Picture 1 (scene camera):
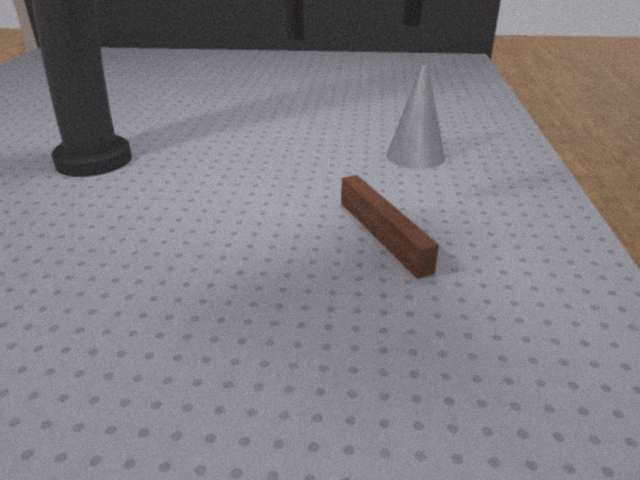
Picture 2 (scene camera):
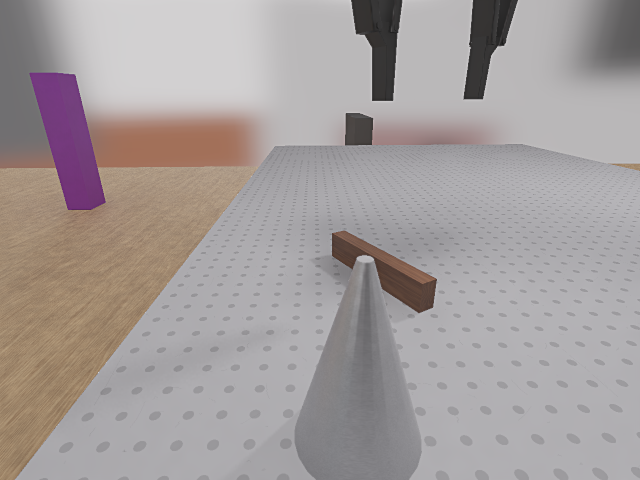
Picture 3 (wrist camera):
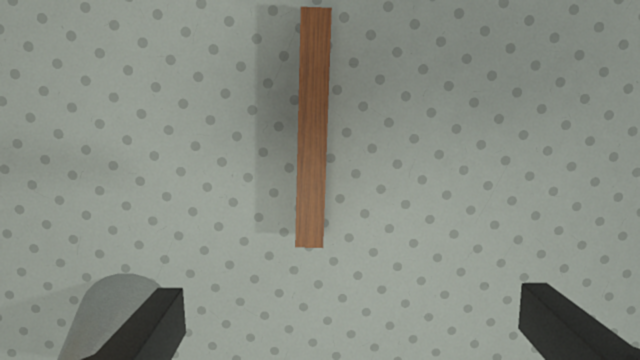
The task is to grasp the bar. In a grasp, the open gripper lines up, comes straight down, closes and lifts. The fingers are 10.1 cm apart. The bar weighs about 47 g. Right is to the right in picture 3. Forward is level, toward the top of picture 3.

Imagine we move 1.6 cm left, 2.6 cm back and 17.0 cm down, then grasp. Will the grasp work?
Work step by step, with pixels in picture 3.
Open fingertips: (235, 228) and (383, 226)
Their height above the table: 0.9 cm
Way in: clear.
The fingers overlap it by 2.1 cm from their tips.
Width at the pads: 1.8 cm
Once gripped, the pads press on it head-on.
Weight: about 47 g
Center of mass: (312, 131), 6.8 cm horizontally from the middle of where it's gripped
The pads can hold that.
Answer: Yes.

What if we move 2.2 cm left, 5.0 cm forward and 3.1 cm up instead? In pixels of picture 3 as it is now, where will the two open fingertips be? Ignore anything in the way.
(26, 159) and (499, 154)
